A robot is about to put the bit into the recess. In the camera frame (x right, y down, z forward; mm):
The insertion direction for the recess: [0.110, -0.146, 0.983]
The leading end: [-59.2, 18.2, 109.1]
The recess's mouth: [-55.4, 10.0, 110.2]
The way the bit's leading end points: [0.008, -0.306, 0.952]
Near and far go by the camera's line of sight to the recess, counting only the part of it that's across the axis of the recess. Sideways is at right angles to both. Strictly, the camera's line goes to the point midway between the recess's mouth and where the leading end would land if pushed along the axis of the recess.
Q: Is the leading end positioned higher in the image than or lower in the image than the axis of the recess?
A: Lower

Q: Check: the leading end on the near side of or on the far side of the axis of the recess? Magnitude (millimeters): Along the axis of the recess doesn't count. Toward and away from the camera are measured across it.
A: Far side, 6 mm

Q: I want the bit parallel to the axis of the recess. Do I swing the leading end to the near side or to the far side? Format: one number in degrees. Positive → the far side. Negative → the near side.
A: -2

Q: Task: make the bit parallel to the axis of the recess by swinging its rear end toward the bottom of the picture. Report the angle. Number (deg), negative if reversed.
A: -11
